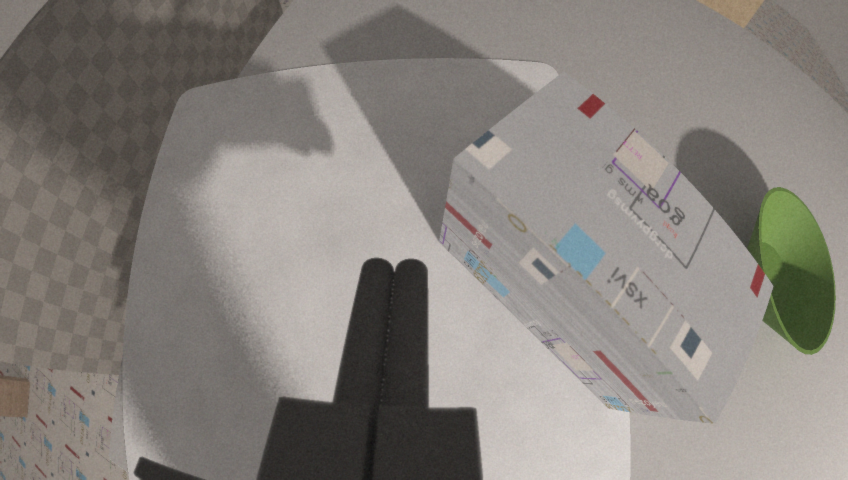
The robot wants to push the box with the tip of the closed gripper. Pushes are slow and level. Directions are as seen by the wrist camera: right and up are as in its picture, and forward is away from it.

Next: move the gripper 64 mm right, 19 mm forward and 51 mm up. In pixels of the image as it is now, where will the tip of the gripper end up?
(531, 160)

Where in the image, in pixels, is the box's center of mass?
(601, 263)

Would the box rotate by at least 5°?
Yes

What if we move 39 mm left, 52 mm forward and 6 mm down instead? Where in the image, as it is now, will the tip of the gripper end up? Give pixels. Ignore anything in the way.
(334, 272)

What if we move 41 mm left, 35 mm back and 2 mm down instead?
(265, 282)

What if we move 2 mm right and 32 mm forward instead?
(404, 264)

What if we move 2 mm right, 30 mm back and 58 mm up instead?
(394, 104)

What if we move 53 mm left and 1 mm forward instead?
(274, 268)

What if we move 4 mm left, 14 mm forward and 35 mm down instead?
(390, 342)

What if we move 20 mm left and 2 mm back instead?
(346, 270)
